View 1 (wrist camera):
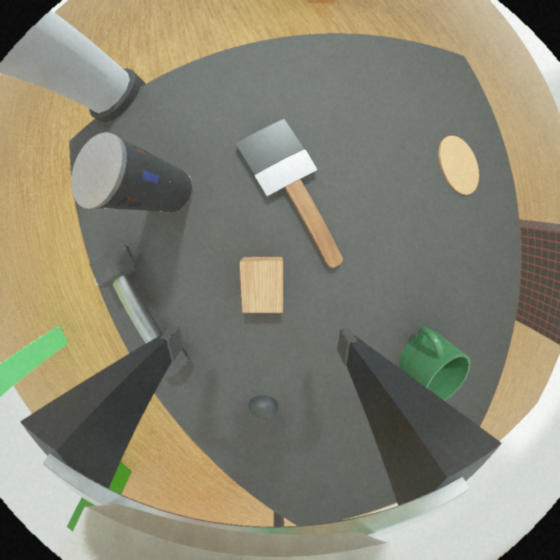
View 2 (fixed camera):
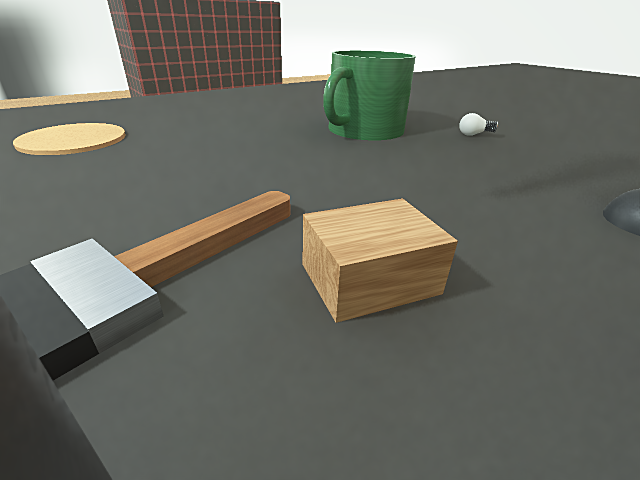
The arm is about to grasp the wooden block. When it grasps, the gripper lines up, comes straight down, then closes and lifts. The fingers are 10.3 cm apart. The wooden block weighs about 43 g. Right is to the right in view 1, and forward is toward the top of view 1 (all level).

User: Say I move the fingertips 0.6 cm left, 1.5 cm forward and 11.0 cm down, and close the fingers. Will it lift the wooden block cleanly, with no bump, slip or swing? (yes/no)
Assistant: yes

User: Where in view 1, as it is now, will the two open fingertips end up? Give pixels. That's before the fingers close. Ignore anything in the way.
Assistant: (213, 276) and (306, 277)

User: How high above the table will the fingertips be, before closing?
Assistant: 1.7 cm

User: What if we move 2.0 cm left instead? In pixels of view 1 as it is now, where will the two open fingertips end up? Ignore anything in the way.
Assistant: (155, 335) and (307, 341)

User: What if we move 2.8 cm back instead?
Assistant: (188, 370) and (333, 373)
